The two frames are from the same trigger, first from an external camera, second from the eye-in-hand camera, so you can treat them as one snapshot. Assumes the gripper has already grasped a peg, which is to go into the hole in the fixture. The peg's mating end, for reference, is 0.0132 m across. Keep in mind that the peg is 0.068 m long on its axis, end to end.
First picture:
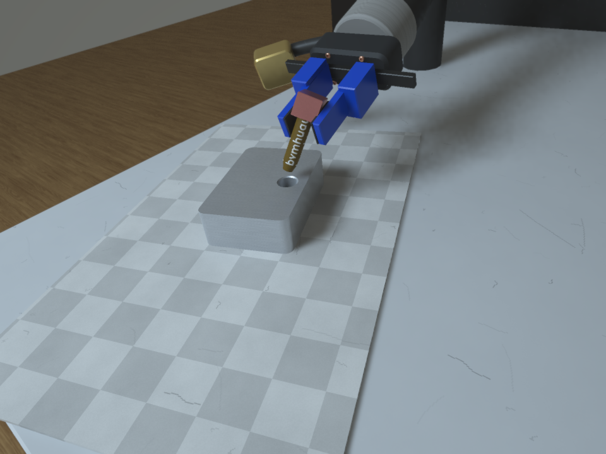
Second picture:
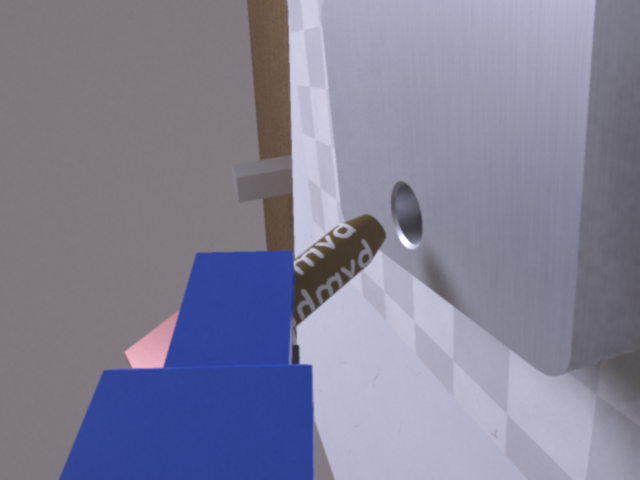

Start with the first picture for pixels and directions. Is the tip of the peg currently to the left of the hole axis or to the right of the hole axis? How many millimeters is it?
1.5 mm right
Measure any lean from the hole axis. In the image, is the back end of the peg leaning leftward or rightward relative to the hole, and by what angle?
Rightward, 25°
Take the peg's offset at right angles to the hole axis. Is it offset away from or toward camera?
Away
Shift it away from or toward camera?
Toward
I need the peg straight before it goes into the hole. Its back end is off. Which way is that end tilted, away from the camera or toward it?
Away from the camera.
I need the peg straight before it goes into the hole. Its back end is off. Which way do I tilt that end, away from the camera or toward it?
Toward the camera.
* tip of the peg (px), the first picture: [287, 169]
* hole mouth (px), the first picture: [287, 181]
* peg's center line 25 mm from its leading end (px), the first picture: [296, 143]
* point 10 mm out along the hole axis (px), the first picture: [286, 171]
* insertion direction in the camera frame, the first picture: [0.10, 0.79, 0.60]
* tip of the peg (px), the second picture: [374, 227]
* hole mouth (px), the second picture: [405, 215]
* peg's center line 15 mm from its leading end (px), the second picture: [333, 261]
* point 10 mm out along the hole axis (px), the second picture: [372, 222]
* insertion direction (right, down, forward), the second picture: [0.95, -0.20, 0.24]
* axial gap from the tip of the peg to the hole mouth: 10.6 mm
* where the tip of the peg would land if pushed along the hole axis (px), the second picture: [409, 219]
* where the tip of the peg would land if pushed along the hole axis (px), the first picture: [289, 180]
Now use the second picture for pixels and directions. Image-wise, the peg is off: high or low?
Low
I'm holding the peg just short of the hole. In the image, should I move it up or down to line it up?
up
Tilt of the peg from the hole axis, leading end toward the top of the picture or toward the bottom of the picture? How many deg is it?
25° up
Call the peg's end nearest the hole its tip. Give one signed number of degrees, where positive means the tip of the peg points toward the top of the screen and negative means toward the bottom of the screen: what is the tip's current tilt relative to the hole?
25
